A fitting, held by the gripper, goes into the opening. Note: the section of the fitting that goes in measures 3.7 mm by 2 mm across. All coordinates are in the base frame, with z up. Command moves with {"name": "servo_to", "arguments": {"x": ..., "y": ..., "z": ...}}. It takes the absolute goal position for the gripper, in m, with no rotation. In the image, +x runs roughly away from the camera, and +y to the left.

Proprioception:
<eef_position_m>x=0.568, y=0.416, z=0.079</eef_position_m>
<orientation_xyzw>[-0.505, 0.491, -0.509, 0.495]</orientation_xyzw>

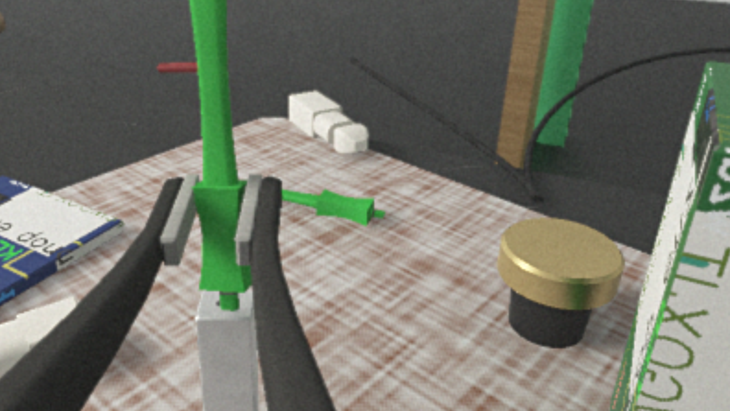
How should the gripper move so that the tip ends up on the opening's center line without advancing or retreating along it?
{"name": "servo_to", "arguments": {"x": 0.572, "y": 0.417, "z": 0.079}}
